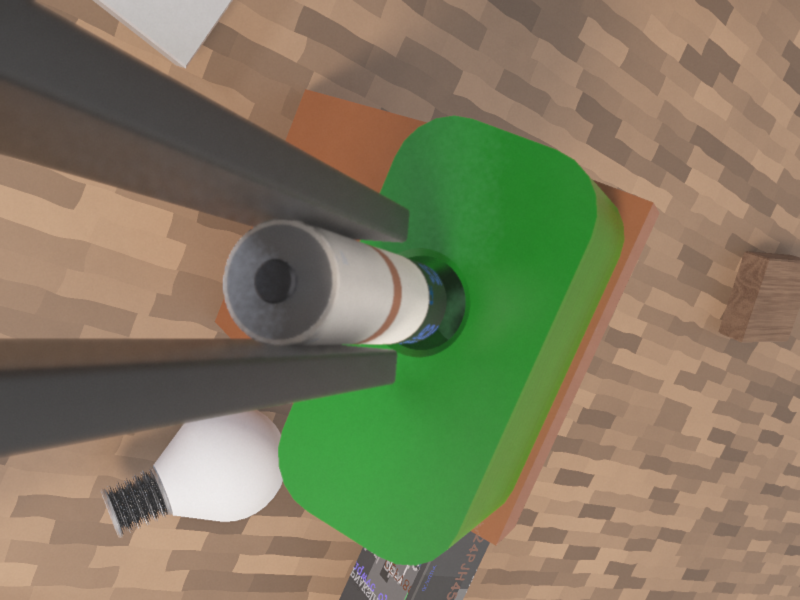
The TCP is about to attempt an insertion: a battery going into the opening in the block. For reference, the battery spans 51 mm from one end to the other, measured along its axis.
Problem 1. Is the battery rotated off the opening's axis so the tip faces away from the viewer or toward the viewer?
Away
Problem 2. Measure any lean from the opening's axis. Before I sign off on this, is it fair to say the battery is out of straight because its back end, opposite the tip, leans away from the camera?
No
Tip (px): (406, 301)
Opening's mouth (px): (417, 302)
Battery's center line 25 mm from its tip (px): (356, 294)
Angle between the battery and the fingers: 0°
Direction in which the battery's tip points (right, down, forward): [0.29, 0.05, 0.95]
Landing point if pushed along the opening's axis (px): (418, 302)
